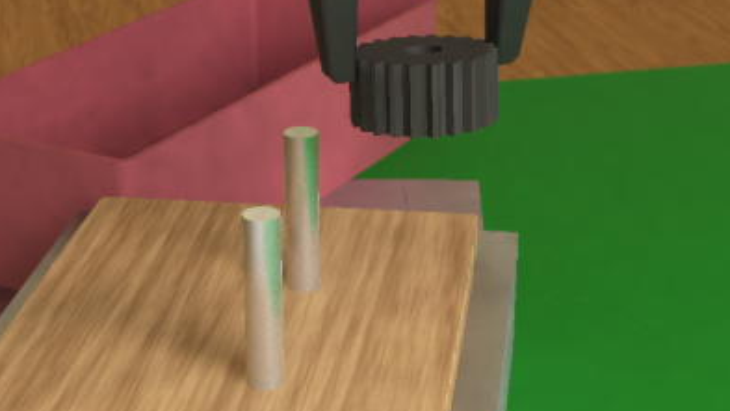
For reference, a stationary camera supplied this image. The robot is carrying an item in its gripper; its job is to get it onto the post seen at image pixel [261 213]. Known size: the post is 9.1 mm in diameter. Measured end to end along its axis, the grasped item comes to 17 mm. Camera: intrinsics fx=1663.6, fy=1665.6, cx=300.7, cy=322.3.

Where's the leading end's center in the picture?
(423, 119)

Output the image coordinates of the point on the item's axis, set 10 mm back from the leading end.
(423, 78)

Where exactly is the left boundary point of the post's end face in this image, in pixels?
(241, 213)

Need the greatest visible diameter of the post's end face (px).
39

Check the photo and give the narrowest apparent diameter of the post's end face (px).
15

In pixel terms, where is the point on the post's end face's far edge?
(261, 206)

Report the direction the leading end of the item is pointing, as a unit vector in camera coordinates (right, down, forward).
[0.04, 0.93, 0.36]

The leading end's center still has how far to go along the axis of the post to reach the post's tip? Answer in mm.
16.4 mm

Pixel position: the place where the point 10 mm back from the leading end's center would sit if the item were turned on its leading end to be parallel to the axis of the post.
(424, 79)

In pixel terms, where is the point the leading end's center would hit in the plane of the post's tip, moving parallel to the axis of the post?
(422, 185)

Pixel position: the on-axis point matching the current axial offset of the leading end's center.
(259, 146)

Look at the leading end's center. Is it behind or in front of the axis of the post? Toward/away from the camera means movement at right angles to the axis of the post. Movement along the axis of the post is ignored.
behind

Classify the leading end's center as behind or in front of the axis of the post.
behind

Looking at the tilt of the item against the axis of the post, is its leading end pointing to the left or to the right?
right

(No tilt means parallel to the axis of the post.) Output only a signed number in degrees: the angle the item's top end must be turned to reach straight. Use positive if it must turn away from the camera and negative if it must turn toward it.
-5

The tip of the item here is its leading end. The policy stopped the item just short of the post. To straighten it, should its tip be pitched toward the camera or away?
Its tip should be pitched away from the camera.
